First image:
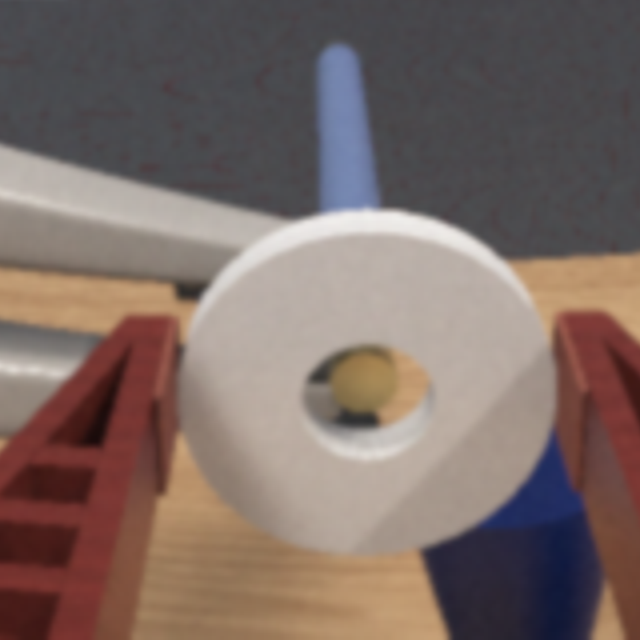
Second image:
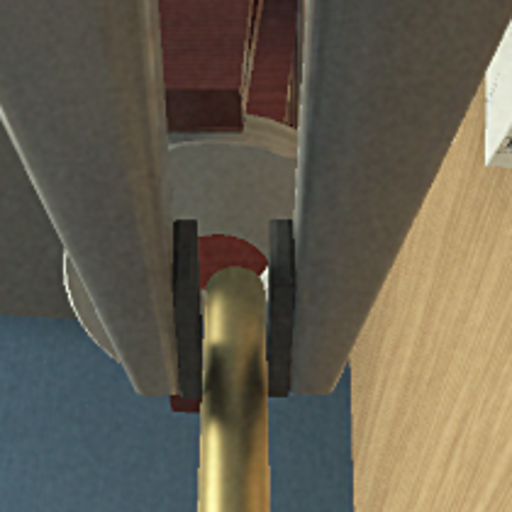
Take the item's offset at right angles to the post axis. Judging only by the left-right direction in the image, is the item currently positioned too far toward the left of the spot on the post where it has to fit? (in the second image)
Yes

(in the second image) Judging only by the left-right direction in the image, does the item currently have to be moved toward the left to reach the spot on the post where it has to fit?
No

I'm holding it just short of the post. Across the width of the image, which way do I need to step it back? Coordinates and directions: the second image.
To the right.
